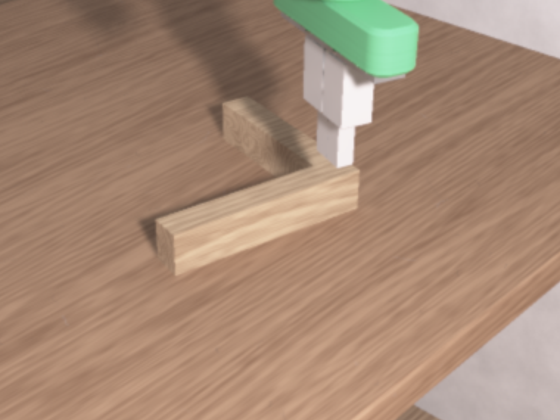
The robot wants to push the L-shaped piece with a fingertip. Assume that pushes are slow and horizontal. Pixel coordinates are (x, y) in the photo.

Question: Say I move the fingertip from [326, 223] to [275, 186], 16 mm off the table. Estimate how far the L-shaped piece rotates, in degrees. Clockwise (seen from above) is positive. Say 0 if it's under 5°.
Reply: 0
